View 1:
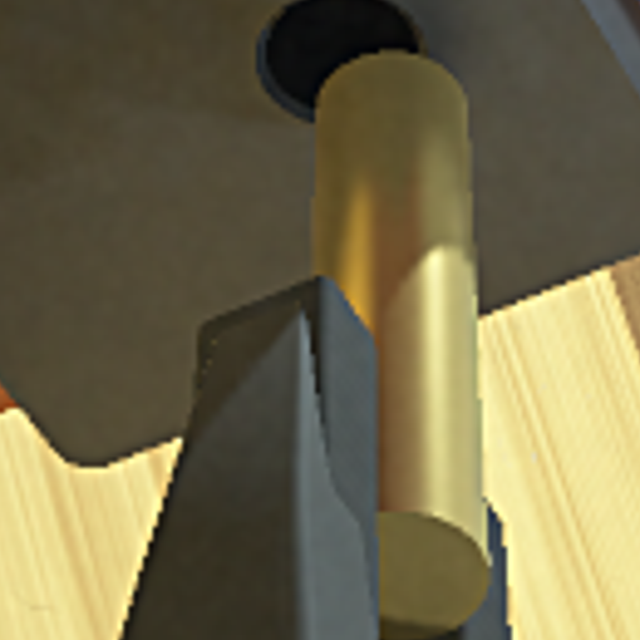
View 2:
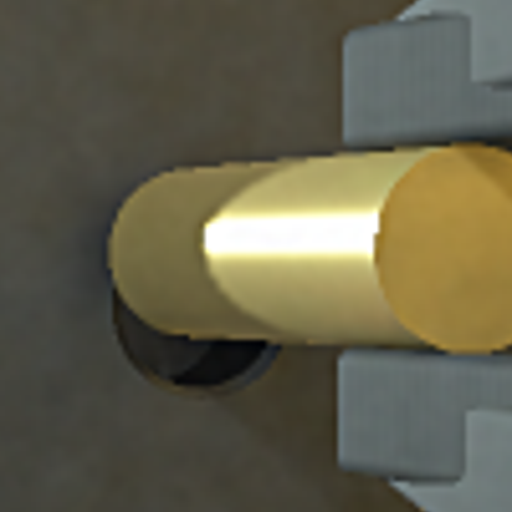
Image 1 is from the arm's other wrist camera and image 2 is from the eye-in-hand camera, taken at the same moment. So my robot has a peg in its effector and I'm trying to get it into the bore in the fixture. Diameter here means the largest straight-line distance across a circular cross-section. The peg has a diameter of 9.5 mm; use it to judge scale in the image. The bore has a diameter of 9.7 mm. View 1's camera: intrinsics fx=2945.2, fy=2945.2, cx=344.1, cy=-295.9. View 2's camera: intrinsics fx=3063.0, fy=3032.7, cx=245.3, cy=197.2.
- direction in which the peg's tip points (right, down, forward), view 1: [0.01, -0.51, 0.86]
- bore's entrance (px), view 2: [202, 305]
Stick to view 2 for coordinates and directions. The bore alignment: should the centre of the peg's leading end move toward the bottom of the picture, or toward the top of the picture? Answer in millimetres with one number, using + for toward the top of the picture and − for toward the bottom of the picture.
-3.0
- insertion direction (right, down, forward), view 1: [0.00, -0.51, 0.86]
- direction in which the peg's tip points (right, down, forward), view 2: [-0.35, 0.02, 0.94]
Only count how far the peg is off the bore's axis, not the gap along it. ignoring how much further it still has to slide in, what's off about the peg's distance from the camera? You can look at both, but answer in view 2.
it's too close
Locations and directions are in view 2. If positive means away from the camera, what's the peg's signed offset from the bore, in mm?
-1.9 mm
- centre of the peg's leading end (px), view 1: [391, 112]
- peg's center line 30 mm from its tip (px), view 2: [400, 249]
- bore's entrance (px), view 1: [341, 59]
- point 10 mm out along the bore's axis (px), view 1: [341, 160]
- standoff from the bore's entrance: 3.2 mm
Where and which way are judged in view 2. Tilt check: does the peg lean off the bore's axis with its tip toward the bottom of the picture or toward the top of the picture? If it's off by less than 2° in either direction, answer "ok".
ok
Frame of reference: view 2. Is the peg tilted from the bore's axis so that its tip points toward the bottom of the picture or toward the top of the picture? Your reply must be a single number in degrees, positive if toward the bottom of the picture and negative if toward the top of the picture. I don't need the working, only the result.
0
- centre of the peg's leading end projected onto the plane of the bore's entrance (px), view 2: [171, 252]
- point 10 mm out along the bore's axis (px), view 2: [263, 307]
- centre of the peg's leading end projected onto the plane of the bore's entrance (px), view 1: [391, 81]
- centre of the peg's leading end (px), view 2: [189, 252]
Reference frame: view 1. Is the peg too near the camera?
No
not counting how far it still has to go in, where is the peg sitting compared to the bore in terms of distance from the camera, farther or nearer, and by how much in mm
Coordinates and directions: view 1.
farther, 1.8 mm
